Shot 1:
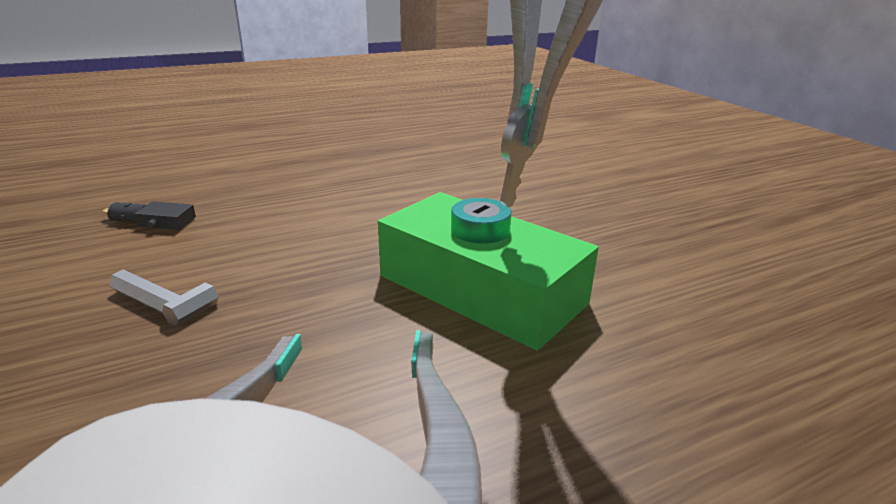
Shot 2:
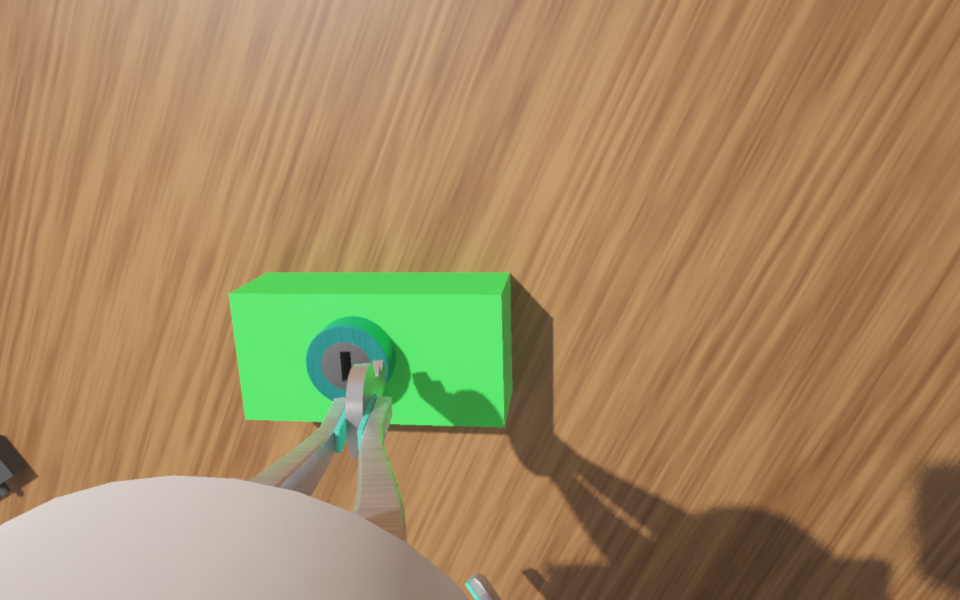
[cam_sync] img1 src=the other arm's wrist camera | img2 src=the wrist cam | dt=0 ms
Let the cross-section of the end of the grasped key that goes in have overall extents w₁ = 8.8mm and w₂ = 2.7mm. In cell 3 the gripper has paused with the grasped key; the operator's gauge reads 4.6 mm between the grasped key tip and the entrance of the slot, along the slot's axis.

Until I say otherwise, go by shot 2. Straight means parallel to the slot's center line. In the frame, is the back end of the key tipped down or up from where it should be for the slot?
up
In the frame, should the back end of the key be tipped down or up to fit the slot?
down
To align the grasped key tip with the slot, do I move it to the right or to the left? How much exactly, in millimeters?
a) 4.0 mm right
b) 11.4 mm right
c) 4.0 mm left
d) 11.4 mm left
d
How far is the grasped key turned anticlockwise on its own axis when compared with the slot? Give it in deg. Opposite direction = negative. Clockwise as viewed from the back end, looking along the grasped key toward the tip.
0.0
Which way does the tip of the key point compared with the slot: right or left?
Left
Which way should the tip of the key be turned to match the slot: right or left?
Right
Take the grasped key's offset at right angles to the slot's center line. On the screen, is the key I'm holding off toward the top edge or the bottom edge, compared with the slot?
top
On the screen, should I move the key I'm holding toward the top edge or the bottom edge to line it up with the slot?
bottom
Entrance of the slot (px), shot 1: (481, 209)
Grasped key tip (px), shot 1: (507, 205)
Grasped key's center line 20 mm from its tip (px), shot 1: (517, 158)
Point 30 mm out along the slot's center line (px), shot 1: (485, 137)
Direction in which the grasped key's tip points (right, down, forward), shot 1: [-0.14, 0.83, 0.54]
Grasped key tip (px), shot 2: (380, 368)
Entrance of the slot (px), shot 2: (346, 366)
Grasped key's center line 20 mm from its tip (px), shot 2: (369, 395)
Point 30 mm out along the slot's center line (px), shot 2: (307, 410)
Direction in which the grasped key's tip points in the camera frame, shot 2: [0.00, -0.25, 0.97]
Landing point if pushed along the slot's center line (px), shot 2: (384, 362)
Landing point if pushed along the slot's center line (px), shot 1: (506, 216)
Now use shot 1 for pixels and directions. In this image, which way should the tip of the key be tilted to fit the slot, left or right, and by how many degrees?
Right, 7.1 degrees
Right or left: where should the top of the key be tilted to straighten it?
left
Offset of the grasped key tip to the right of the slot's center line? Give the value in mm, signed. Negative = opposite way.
10.3
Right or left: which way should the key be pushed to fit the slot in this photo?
It should be pushed to the left.
